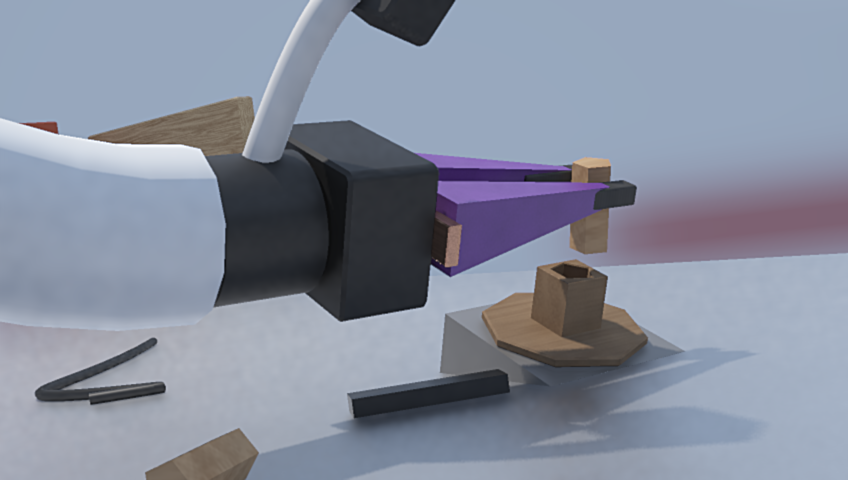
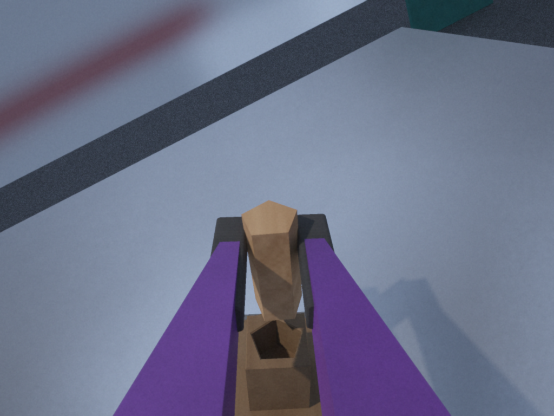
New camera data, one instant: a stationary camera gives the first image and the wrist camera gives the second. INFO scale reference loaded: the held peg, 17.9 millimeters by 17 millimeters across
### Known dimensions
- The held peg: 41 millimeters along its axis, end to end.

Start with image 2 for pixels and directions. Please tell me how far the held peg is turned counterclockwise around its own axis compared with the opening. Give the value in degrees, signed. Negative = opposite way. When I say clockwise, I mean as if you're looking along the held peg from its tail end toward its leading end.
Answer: -1
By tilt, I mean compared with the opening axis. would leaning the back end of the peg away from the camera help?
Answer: yes
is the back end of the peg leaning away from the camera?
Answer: no
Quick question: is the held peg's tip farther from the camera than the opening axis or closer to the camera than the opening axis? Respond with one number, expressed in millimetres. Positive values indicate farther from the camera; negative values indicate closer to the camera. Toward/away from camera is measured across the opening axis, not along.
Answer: 8
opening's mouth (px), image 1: [572, 270]
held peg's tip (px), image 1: [589, 247]
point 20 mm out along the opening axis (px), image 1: [577, 230]
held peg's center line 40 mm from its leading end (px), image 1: [593, 165]
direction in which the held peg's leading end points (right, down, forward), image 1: [0.01, 0.94, 0.34]
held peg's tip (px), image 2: [279, 303]
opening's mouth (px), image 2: [276, 338]
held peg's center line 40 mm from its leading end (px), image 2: [269, 221]
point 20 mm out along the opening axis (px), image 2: [275, 301]
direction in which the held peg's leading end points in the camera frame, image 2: [0.08, 0.79, 0.61]
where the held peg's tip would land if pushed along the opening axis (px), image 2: [279, 322]
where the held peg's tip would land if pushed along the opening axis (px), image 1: [586, 269]
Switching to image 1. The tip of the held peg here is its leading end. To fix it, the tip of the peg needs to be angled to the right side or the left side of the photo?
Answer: It needs to be angled to the left side.
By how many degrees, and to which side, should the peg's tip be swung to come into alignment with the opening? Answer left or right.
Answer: 5 degrees, left
